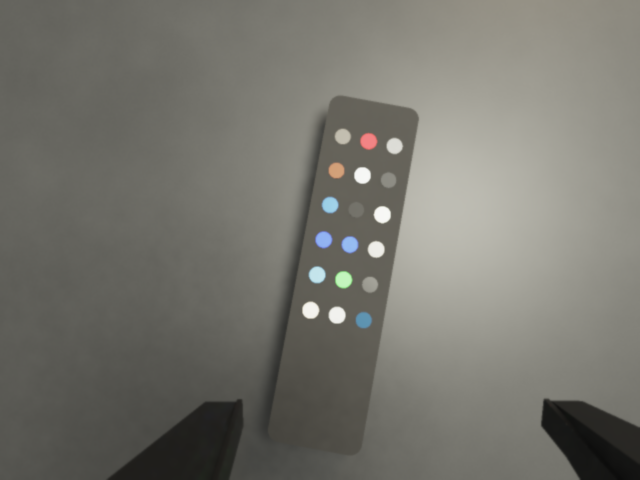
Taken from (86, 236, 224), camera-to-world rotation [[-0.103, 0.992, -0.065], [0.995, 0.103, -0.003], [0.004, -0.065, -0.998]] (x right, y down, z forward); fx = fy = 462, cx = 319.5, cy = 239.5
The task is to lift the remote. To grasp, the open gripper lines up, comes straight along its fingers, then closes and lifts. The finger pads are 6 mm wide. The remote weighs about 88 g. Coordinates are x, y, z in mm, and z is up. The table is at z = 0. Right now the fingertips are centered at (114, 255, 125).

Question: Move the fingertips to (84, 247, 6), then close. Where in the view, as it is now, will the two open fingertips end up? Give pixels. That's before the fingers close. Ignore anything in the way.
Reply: (275, 267) and (408, 267)

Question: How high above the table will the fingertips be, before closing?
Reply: 6 mm

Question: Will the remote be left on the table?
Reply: No

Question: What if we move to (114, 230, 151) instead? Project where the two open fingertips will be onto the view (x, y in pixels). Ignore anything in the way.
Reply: (54, 447) and (462, 446)

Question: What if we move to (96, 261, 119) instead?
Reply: (284, 325) and (562, 324)
